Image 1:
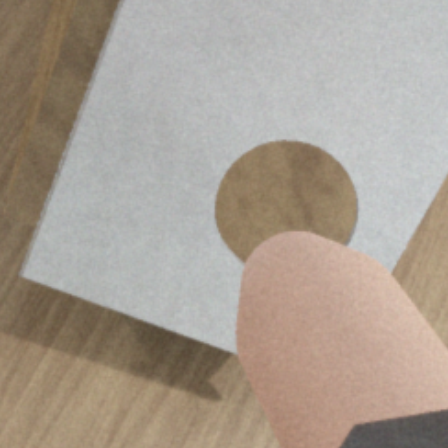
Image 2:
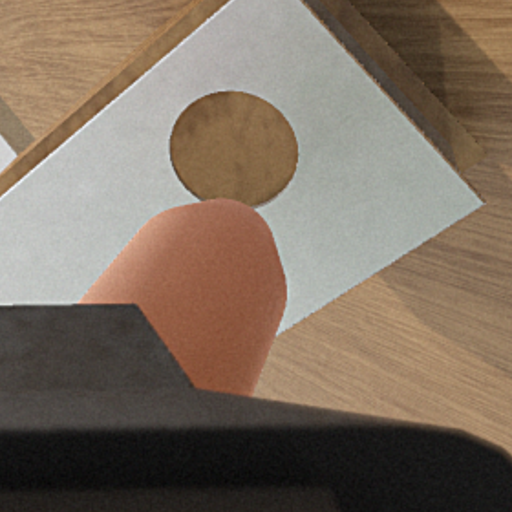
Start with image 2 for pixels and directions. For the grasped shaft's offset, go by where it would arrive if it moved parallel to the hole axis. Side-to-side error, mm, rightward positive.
4.6 mm

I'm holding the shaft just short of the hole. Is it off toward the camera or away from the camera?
It's off away from the camera.

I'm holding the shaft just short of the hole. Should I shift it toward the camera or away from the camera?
I should shift it toward the camera.

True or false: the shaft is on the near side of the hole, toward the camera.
False

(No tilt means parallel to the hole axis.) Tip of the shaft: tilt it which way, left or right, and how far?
6° to the left

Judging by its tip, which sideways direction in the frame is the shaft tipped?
Right

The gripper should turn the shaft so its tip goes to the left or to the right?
So the tip goes to the left.
